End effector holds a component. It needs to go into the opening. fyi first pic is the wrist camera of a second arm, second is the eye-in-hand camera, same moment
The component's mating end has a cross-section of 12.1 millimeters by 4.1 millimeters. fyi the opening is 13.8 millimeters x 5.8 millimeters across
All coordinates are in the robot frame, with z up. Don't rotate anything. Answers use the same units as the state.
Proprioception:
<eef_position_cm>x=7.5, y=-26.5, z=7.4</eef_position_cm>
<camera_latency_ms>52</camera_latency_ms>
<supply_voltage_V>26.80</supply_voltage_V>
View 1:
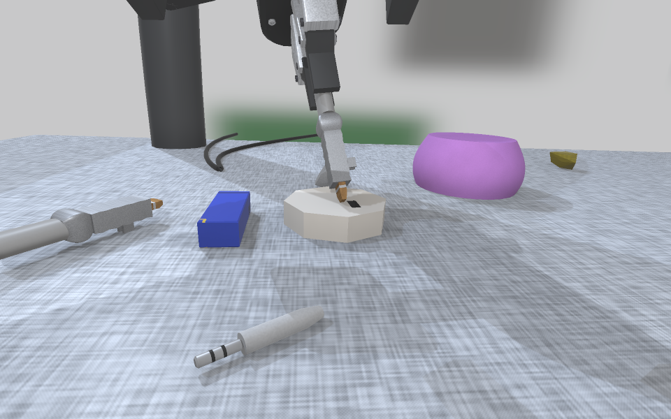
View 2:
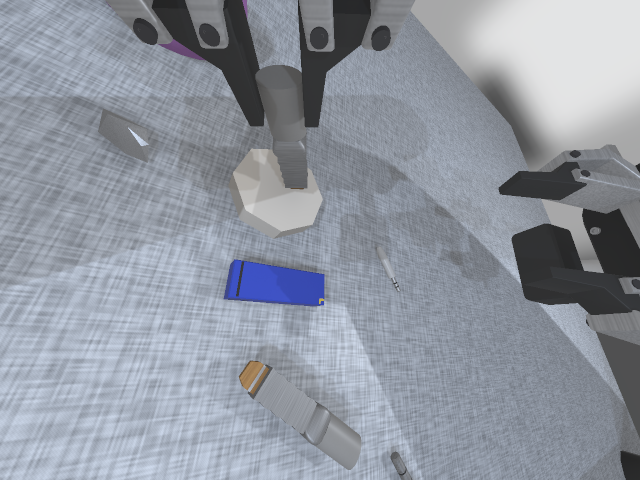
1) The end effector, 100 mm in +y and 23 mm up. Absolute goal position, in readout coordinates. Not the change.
x=7.5, y=-16.5, z=9.7
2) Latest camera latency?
52 ms
